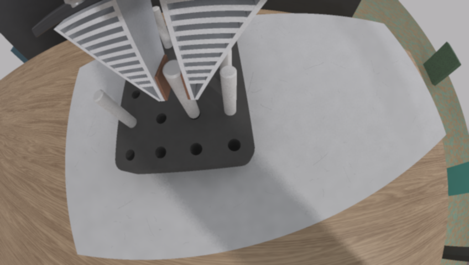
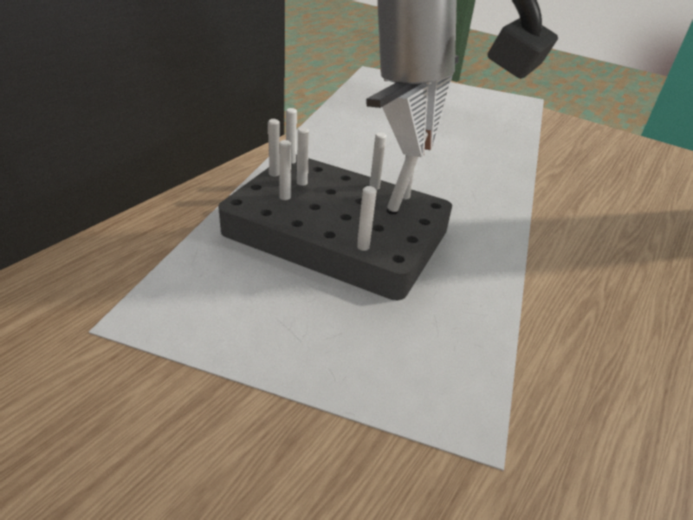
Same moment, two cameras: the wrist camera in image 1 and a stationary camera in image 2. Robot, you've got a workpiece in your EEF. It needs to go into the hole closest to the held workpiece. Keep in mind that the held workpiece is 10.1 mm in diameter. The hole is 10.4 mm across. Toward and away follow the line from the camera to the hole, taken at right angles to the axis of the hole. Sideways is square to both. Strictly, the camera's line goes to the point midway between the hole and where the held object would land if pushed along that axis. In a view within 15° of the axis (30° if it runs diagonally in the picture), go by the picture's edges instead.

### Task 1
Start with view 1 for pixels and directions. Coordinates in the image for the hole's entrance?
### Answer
[194, 114]

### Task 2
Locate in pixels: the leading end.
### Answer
[193, 112]

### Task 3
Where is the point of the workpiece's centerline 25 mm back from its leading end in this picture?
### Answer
[189, 103]

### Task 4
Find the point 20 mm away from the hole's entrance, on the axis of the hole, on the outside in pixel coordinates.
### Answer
[189, 103]

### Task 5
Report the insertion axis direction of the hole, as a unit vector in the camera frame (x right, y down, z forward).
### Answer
[0.00, 0.32, 0.95]

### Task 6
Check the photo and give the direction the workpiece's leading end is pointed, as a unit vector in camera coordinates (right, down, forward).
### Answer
[-0.09, 0.16, 0.98]

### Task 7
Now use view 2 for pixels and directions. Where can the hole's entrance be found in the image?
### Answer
[392, 211]

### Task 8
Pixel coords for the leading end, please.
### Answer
[392, 209]

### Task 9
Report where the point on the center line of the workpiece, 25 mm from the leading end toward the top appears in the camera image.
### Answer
[401, 185]

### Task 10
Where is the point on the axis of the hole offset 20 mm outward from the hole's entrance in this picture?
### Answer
[394, 192]

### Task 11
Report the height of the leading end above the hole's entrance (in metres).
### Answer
0.0025

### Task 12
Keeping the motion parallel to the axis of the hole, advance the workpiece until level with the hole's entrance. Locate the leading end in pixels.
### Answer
[392, 211]

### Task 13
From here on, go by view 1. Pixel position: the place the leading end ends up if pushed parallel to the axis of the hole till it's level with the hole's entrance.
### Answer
[194, 114]

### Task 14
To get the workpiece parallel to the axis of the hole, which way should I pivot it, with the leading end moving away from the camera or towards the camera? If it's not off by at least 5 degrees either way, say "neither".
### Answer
towards

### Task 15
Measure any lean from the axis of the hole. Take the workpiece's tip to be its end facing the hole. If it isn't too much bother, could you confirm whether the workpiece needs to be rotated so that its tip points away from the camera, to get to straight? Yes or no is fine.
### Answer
No

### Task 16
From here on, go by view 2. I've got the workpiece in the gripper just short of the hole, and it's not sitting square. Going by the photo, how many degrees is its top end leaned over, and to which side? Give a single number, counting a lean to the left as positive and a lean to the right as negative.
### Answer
-11°
